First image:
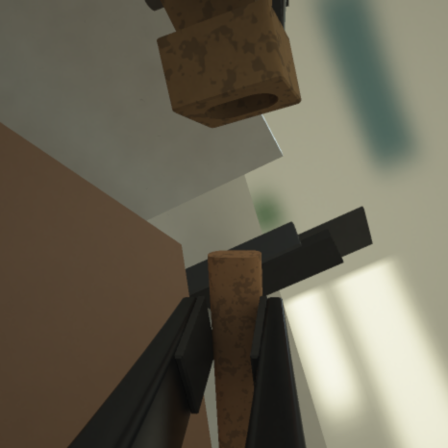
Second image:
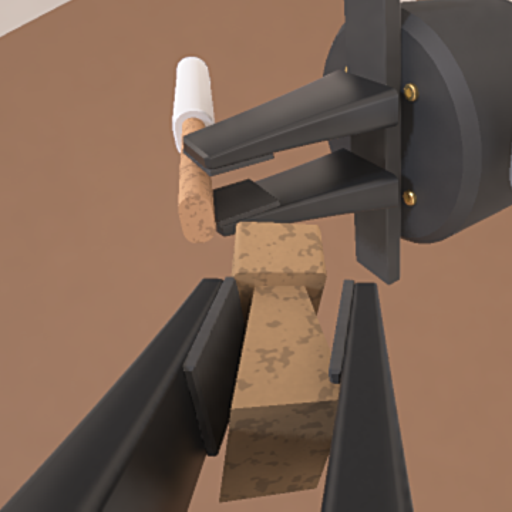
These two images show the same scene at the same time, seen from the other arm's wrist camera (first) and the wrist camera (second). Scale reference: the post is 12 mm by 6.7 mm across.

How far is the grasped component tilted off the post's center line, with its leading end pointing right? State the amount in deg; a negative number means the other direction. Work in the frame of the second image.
7
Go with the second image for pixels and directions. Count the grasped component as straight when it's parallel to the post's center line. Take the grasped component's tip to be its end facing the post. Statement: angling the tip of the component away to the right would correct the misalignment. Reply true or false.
false
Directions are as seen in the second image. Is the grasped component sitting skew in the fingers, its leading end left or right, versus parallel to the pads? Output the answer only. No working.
Left
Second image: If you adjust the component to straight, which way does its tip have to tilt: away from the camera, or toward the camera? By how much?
Away from the camera, 12 degrees
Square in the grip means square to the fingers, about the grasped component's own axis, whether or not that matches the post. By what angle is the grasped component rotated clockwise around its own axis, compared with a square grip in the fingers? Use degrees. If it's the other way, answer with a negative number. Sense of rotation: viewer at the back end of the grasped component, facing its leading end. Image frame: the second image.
14
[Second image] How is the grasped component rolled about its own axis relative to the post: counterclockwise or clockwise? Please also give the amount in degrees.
Clockwise, 12°
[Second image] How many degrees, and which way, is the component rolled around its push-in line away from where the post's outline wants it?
12° clockwise.
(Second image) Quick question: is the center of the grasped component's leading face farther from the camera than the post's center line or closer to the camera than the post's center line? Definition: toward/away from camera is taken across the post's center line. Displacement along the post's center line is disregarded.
Closer
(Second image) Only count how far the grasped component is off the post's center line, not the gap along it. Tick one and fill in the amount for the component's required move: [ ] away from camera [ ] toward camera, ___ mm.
Away from camera, 5.5 mm
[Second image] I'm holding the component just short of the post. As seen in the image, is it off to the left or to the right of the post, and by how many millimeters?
To the right, 12.8 mm
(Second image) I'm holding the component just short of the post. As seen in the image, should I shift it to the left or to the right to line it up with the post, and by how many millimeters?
To the left, 12.8 mm
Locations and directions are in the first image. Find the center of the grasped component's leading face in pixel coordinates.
[241, 107]
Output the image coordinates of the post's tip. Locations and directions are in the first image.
[234, 253]
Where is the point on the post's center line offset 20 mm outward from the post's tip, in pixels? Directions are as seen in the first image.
[230, 163]
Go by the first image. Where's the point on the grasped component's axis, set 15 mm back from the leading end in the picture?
[222, 17]
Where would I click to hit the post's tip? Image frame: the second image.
[197, 220]
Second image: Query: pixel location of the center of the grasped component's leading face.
[273, 261]
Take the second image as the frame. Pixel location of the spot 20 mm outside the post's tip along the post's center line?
[198, 271]
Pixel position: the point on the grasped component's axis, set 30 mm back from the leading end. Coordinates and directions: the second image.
[279, 431]
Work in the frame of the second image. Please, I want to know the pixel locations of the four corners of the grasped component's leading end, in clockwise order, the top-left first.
[236, 220], [320, 223], [303, 297], [228, 297]
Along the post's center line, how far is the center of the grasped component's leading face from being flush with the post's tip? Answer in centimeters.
2.91 cm
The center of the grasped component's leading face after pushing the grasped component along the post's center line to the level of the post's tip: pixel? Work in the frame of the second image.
[255, 190]
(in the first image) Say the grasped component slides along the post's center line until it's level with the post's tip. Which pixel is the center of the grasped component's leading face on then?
[247, 271]
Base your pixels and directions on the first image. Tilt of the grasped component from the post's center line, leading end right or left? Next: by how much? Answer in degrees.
Right, 10°
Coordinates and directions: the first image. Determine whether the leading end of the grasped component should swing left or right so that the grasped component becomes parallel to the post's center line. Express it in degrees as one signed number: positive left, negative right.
10
